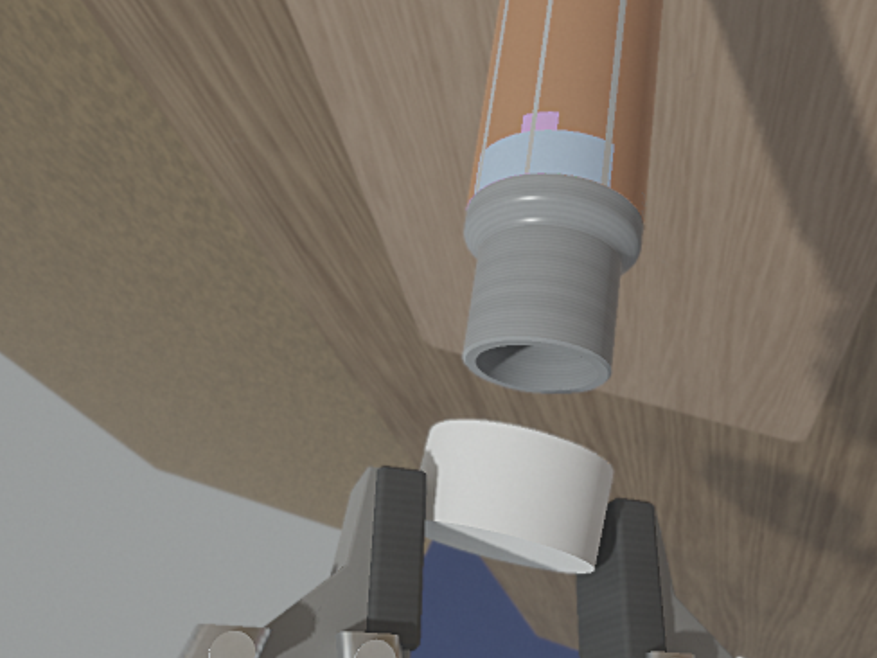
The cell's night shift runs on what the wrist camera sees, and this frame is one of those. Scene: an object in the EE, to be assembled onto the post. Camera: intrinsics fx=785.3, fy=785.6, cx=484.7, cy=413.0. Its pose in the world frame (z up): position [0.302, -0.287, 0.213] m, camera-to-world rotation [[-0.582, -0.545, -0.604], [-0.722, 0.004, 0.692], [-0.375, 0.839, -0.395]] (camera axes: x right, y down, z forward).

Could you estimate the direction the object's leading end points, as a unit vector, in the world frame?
[0.19, 0.03, -0.98]
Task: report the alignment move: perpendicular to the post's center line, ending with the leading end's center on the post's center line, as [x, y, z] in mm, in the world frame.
[0.8, -1.5, 0.1]
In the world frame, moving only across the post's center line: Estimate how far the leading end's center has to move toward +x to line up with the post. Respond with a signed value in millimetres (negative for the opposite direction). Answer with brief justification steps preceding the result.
Move to the right ≈ 0.6 mm, along [-0.61, -0.75, -0.25]
Move away from the viewer ≈ -1.6 mm, along [-0.75, 0.65, -0.13]
x: 0.6 × -0.61 + -1.6 × -0.75 = 0.8 mm
Answer: 0.8
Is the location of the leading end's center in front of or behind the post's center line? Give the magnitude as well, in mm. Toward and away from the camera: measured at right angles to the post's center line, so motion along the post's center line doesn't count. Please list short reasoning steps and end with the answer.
Leading end at (521, 452), post at (536, 369)
Gap along the axis ≈ 12.0 mm
Pushed straight on, it lands at (531, 372)
Its miss has a component of 4.0 px away from the viewer
Scale that way ≈ 2.44 px/mm
Offset = 4.0 / 2.44 = 1.6 mm
Answer: behind, 1.6 mm
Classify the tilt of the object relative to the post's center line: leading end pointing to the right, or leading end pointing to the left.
right
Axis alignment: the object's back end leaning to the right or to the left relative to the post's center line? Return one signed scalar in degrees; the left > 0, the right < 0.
6
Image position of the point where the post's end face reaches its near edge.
(539, 341)
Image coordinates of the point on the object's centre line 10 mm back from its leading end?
(505, 521)
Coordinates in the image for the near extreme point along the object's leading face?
(524, 425)
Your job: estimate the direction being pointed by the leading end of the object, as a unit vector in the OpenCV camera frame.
[0.24, -0.93, 0.29]
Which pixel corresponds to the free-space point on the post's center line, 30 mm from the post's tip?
(510, 581)
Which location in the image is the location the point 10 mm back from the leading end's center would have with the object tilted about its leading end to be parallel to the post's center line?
(512, 522)
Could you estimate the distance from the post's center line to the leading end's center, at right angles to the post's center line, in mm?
1.8 mm
